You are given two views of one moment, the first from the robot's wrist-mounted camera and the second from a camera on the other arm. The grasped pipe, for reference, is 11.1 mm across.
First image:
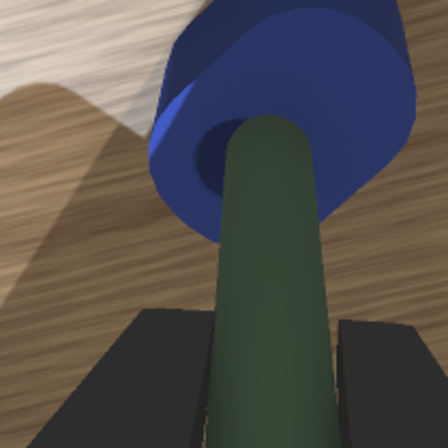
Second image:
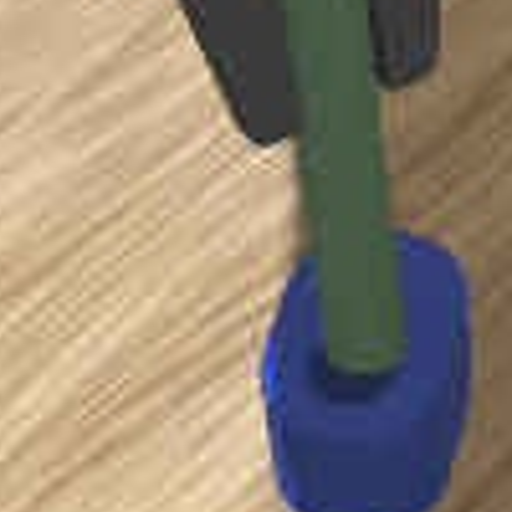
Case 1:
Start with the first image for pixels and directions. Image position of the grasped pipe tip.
(269, 156)
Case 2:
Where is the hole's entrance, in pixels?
(241, 162)
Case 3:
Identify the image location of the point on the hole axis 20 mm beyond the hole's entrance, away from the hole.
(234, 250)
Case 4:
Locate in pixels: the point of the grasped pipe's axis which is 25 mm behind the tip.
(270, 242)
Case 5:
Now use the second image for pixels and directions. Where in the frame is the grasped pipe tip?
(366, 345)
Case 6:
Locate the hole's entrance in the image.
(349, 368)
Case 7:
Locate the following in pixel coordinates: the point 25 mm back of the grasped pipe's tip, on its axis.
(347, 211)
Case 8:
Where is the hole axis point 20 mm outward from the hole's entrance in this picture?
(340, 276)
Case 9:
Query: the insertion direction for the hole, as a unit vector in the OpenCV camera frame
[0.03, 0.57, 0.82]
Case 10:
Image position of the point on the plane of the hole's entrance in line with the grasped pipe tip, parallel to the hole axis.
(366, 349)
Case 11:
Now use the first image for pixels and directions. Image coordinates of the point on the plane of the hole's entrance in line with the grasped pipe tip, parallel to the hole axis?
(269, 152)
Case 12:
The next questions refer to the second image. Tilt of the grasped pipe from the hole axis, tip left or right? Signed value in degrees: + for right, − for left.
2
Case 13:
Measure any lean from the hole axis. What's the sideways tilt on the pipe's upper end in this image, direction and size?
Left, 2°
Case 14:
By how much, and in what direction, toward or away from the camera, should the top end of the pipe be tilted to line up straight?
7° toward the camera
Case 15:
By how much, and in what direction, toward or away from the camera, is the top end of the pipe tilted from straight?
7° away from the camera
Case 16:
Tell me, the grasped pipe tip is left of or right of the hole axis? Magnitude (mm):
2.6 mm right
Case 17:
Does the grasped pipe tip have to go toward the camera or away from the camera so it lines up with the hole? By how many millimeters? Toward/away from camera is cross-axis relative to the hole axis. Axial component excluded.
2.9 mm toward
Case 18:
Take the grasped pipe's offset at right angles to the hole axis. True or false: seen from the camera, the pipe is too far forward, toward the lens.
False
